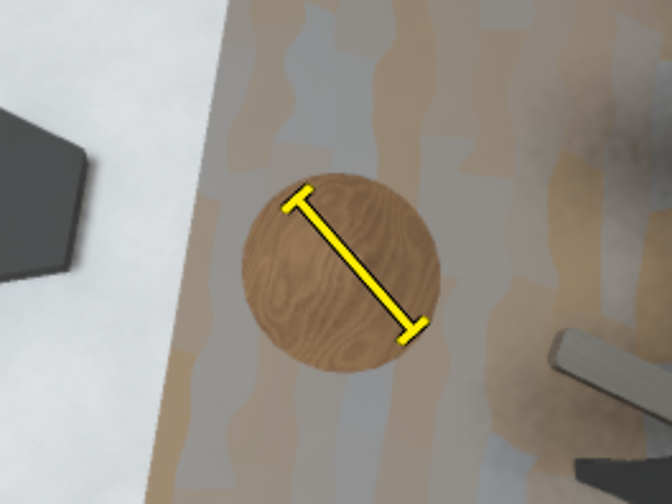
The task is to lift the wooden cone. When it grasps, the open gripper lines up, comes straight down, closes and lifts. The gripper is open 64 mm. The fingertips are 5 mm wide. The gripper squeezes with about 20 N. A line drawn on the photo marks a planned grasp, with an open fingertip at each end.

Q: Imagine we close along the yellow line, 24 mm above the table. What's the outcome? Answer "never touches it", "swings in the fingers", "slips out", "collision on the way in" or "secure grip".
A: slips out
